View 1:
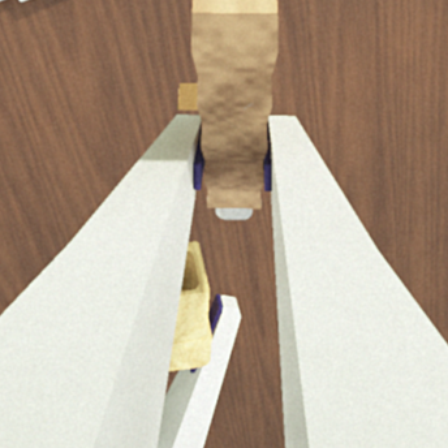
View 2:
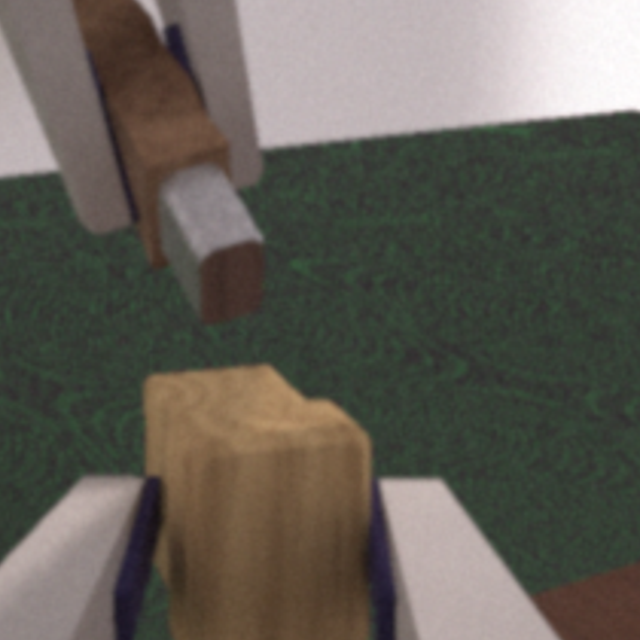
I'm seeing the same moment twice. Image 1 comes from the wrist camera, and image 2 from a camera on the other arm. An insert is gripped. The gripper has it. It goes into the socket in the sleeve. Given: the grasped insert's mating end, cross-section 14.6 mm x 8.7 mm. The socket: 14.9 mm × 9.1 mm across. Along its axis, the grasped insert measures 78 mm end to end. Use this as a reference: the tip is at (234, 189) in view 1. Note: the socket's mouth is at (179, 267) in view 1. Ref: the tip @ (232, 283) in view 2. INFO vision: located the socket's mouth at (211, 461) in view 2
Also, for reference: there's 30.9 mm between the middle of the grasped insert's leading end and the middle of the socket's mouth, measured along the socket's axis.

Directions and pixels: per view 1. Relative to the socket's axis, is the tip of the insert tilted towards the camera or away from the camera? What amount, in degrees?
away, 33.9°

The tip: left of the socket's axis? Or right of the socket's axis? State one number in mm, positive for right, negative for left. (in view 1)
13

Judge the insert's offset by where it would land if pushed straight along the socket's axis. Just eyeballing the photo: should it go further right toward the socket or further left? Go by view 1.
It should go further left.

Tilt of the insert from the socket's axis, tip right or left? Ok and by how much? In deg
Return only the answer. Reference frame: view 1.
right, 3.1°

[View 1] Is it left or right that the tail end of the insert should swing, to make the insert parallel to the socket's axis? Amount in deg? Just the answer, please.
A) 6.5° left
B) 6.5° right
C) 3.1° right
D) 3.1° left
C

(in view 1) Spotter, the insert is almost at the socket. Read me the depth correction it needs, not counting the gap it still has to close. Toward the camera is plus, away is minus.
-8 mm

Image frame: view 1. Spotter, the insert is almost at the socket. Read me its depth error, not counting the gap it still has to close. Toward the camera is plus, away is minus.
+8 mm

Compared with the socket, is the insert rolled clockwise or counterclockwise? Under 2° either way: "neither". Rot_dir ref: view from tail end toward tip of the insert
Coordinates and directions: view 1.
clockwise

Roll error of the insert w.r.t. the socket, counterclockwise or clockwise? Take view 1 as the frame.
clockwise
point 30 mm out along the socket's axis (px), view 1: (183, 170)
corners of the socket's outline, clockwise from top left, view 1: (160, 249), (192, 246), (200, 286), (165, 290)
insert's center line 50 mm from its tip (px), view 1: (234, 77)
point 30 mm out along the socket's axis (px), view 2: (149, 376)
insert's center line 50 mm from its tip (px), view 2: (101, 49)
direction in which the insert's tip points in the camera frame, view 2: [0.38, 0.67, -0.63]
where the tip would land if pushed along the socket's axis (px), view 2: (313, 349)
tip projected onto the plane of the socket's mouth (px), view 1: (227, 294)

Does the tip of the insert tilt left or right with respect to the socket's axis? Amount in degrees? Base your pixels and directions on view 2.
right, 9.8°

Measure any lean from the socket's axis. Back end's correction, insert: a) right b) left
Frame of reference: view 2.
a
